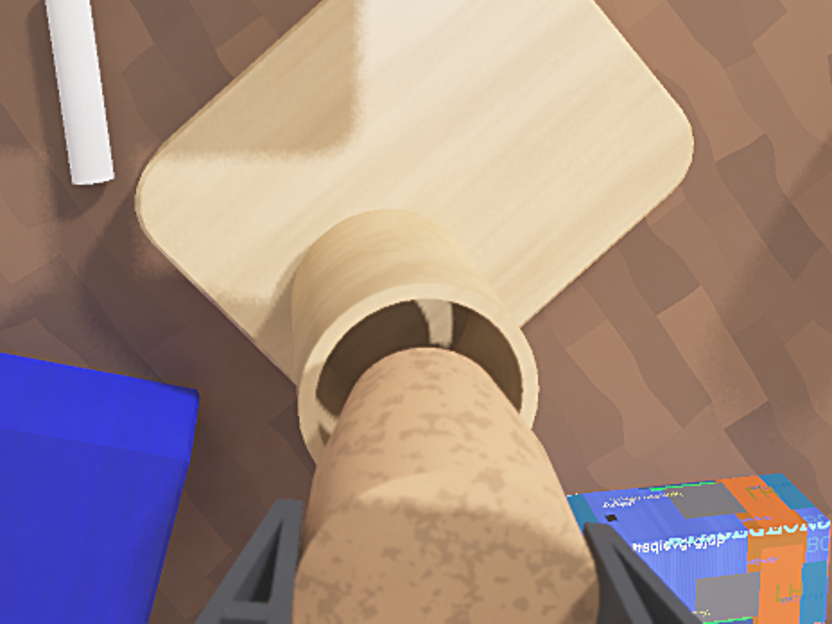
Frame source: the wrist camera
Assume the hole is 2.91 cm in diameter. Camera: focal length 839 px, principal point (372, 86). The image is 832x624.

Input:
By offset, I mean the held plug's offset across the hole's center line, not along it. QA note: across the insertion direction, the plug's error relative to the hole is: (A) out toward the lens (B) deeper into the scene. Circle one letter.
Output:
B
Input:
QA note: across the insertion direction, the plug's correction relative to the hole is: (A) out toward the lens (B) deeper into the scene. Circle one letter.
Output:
A
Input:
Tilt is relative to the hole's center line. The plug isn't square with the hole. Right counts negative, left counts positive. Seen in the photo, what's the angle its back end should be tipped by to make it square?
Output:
-7°
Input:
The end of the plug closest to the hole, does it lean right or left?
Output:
It leans right.
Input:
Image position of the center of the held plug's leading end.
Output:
(424, 421)
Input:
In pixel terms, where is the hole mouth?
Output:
(420, 399)
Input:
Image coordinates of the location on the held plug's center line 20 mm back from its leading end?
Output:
(436, 526)
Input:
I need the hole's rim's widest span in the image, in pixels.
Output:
212
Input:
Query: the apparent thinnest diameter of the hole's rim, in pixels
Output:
193
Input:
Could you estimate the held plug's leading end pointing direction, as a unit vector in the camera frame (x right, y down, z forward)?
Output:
[-0.01, -0.20, 0.98]
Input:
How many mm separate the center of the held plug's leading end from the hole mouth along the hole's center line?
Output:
1.6 mm
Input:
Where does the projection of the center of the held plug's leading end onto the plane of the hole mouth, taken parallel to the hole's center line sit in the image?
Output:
(422, 415)
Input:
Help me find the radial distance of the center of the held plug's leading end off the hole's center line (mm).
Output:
2.4
